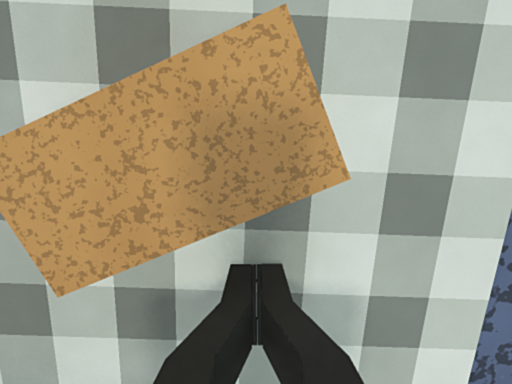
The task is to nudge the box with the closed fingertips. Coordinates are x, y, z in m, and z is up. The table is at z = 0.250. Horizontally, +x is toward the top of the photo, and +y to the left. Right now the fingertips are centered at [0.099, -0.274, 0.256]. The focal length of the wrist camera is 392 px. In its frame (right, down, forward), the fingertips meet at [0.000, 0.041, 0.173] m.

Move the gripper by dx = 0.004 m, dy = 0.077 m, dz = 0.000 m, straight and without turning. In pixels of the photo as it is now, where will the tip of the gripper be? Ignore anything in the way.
[81, 278]

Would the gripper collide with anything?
No
